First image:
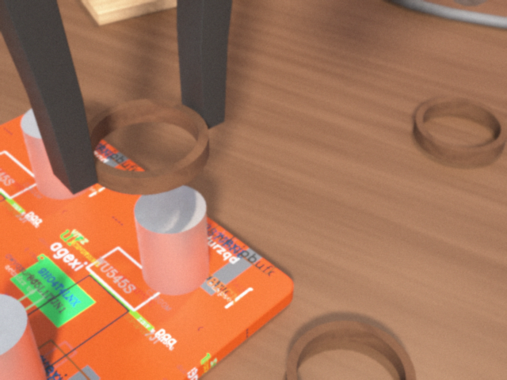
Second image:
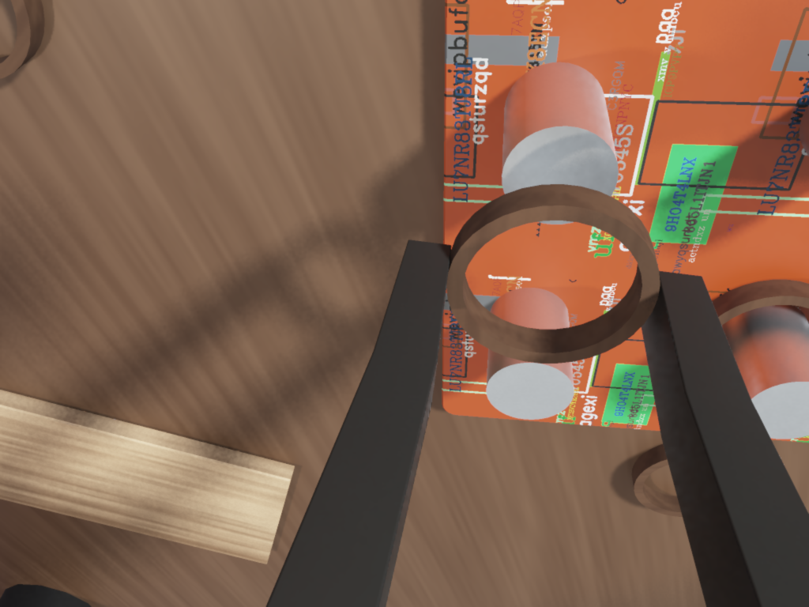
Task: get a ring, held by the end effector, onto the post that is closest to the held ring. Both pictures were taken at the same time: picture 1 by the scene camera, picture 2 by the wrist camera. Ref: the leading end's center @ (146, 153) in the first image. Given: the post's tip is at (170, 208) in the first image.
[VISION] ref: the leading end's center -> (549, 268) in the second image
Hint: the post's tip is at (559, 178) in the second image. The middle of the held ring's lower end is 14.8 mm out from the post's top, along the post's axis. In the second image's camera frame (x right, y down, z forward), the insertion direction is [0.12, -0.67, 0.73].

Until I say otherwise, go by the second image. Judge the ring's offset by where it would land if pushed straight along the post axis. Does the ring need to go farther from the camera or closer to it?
Closer to the camera, by 10 mm.
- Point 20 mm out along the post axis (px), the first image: (165, 158)
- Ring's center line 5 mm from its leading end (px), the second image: (550, 286)
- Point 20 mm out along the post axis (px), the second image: (563, 239)
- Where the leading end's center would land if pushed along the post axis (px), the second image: (547, 223)
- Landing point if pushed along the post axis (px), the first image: (150, 189)
